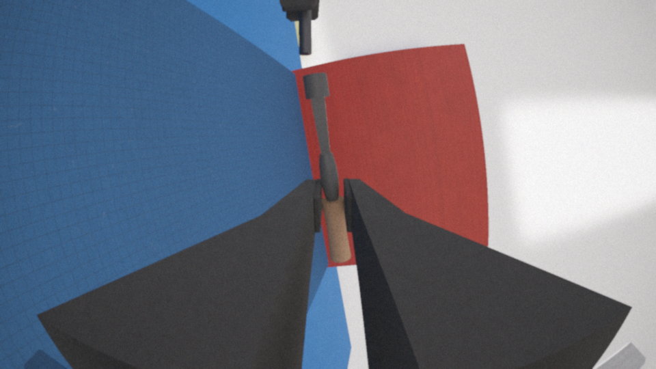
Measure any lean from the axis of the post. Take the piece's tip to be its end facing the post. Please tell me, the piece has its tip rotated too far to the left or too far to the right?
Too far to the left.

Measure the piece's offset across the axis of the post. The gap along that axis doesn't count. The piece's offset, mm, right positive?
3.6 mm

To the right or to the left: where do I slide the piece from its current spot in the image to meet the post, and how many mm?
To the left, 3.6 mm
